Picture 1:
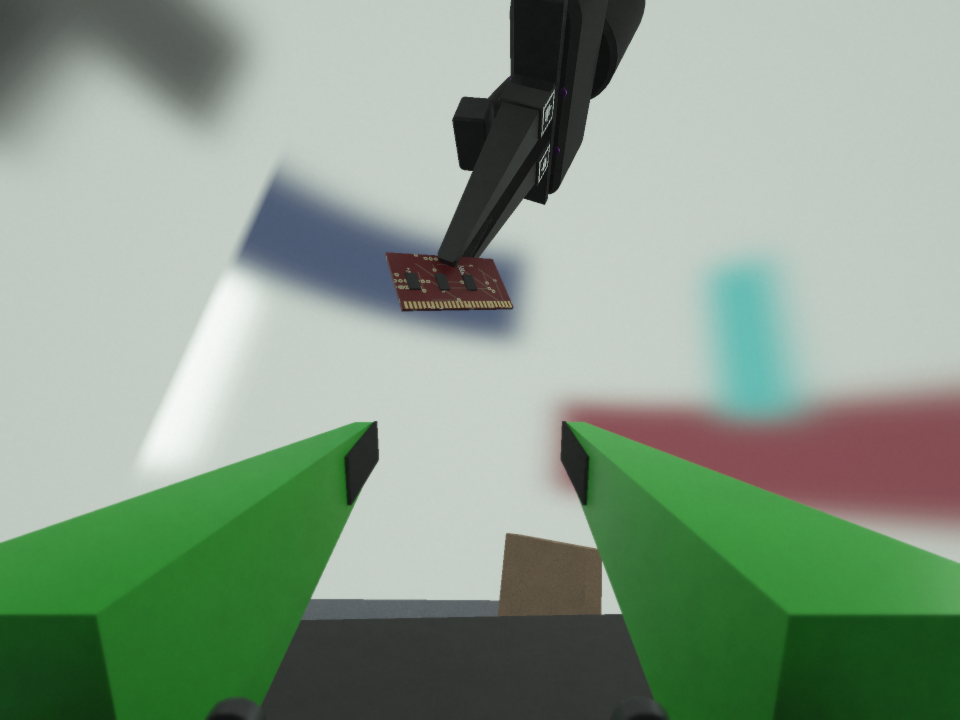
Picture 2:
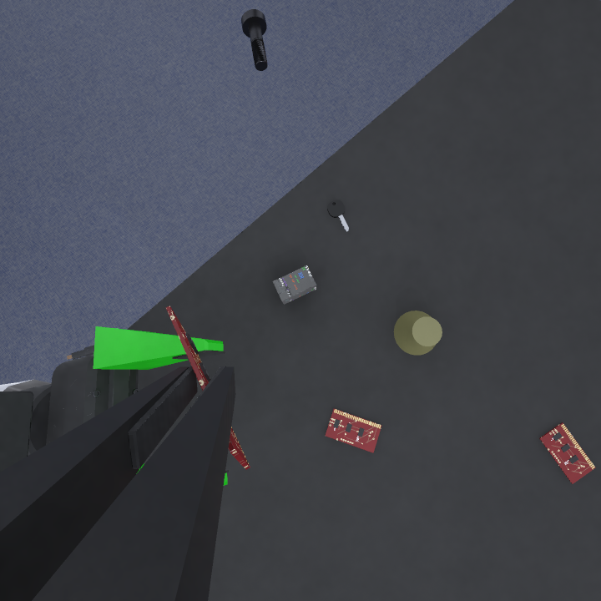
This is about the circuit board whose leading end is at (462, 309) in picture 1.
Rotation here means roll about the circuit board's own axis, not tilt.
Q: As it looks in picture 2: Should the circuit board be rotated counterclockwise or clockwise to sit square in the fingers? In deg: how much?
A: clockwise, 31°
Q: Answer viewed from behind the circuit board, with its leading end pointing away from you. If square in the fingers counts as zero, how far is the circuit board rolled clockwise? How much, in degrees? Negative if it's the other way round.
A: -31
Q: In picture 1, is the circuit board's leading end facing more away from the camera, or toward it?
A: toward
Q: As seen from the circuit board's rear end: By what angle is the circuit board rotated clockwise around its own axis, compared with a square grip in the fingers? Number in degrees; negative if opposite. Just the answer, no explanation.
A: -31
